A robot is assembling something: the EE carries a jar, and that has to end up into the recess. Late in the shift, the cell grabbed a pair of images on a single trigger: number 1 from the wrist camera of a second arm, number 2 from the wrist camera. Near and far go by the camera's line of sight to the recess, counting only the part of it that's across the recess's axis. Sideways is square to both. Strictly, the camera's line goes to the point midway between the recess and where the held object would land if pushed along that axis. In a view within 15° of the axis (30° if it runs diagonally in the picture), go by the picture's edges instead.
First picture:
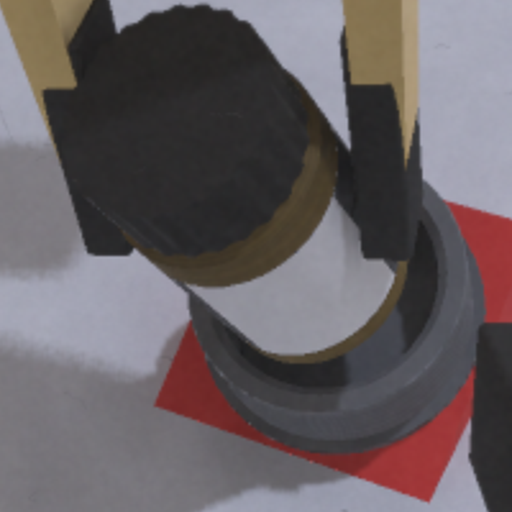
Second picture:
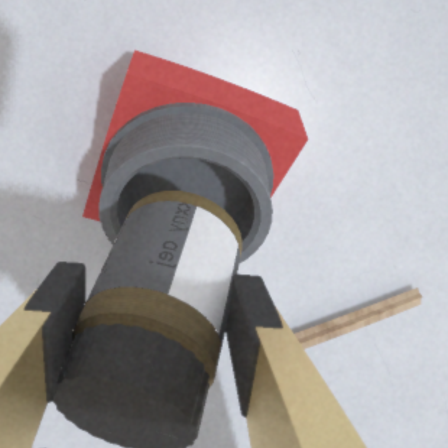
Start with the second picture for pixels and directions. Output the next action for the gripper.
Tilt the jar's rear end 11° right, pivoting on its leading end. Then push it straight in.
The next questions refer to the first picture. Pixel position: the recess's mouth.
(324, 277)
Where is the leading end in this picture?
(318, 276)
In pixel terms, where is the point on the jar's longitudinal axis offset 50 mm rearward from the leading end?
(181, 128)
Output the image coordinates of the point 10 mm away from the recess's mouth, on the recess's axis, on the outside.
(313, 254)
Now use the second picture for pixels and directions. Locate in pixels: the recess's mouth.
(185, 219)
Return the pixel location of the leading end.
(184, 234)
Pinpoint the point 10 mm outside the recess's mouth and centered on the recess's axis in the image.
(184, 245)
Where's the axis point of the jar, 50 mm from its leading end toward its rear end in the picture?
(129, 398)
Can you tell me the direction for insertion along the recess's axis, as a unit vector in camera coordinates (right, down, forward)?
[0.05, -0.78, 0.62]
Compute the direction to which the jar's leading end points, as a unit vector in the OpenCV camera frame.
[0.23, -0.75, 0.62]
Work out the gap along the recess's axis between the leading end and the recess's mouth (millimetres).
4.4 mm
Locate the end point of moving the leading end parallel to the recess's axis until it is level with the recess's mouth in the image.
(184, 223)
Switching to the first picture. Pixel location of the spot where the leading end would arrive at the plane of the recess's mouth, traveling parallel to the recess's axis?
(322, 286)
